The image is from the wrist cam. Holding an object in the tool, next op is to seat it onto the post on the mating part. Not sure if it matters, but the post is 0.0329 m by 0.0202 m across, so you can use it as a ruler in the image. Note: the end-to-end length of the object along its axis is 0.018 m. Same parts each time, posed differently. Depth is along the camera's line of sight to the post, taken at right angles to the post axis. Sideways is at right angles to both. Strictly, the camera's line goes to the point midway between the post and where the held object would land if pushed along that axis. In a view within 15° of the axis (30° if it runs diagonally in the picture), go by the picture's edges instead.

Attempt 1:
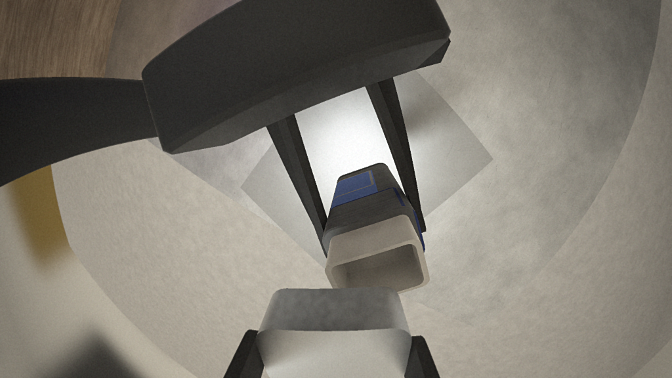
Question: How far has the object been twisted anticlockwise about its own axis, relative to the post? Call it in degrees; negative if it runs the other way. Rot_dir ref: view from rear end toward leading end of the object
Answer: -17.9
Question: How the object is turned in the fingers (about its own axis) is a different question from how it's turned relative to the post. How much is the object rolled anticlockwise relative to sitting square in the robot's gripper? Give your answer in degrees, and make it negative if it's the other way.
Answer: 4.2
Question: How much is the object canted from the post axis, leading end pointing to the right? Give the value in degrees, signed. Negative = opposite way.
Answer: -2.8
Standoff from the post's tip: 13 mm

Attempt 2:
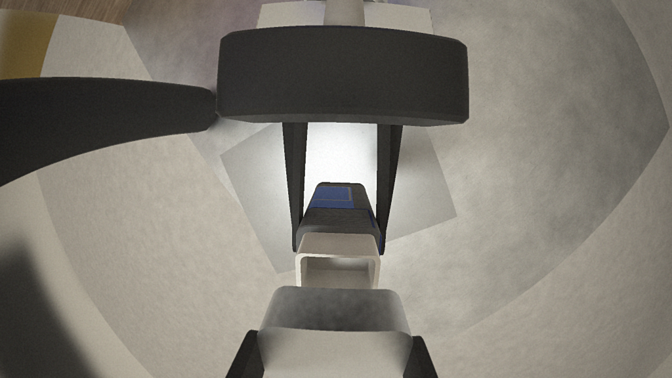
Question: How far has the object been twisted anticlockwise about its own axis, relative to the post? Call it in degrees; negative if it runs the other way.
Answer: 0.0
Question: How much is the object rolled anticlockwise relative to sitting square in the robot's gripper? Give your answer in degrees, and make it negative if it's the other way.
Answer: 0.0
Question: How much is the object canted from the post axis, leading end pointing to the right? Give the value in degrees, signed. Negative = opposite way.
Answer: 0.0
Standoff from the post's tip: 25 mm

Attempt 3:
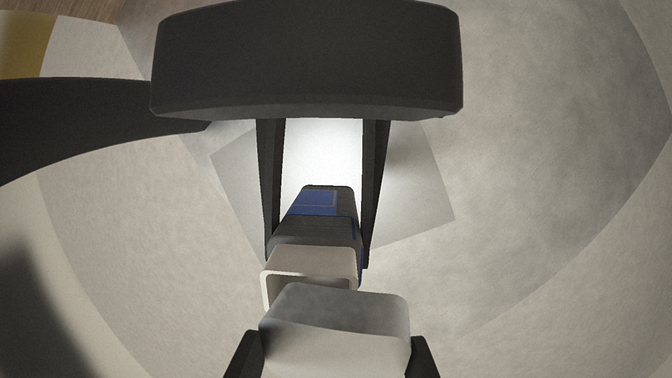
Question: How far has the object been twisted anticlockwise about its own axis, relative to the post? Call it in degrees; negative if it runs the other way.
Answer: 0.0
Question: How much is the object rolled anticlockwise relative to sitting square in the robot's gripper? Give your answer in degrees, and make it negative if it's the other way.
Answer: -0.1
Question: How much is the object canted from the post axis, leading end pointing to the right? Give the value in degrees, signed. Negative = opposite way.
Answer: 9.9
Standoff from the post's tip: 10 mm

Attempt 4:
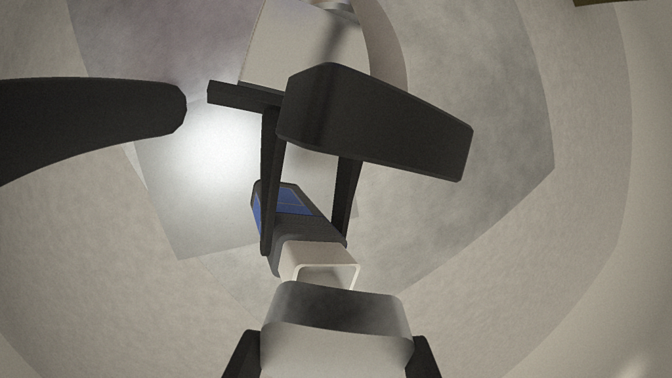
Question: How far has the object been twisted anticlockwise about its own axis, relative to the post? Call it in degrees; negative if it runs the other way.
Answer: 5.1
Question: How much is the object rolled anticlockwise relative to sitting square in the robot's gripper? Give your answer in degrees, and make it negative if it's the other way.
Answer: -8.7
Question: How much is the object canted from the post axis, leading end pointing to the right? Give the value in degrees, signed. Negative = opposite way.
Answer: 20.9
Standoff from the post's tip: 35 mm
